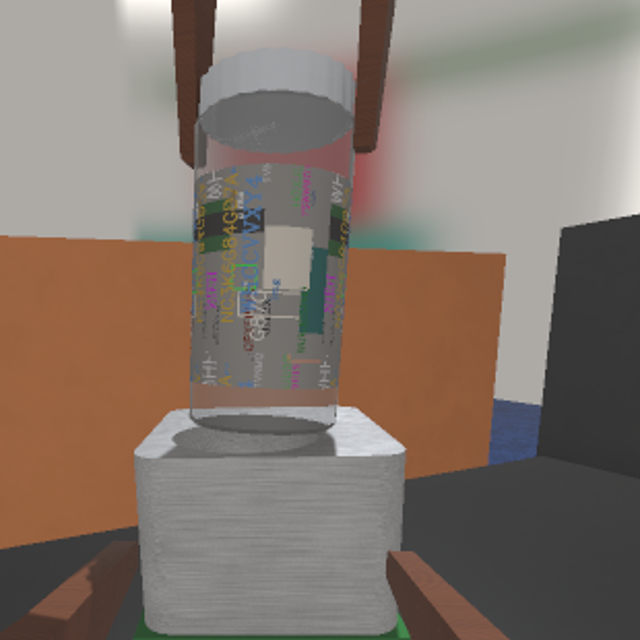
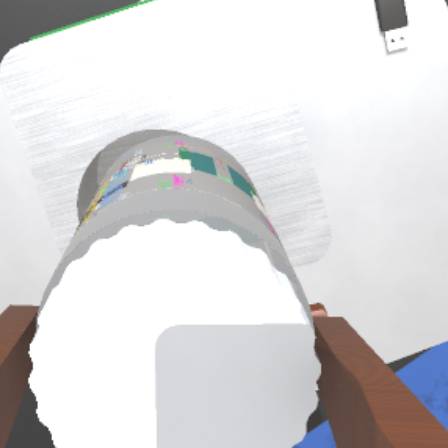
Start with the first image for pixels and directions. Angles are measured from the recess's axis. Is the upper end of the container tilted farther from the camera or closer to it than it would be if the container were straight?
farther
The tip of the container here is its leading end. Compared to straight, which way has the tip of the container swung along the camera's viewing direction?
Toward the camera
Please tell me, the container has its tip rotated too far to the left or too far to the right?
Too far to the left.
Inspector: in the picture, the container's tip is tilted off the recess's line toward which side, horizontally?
Left
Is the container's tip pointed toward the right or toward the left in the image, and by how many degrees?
Toward the left, 3°
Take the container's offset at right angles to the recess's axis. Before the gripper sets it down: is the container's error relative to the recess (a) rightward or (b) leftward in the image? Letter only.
a
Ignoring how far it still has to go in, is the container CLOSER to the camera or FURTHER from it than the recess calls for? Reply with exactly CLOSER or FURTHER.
CLOSER
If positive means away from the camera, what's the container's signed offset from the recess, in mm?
-2 mm
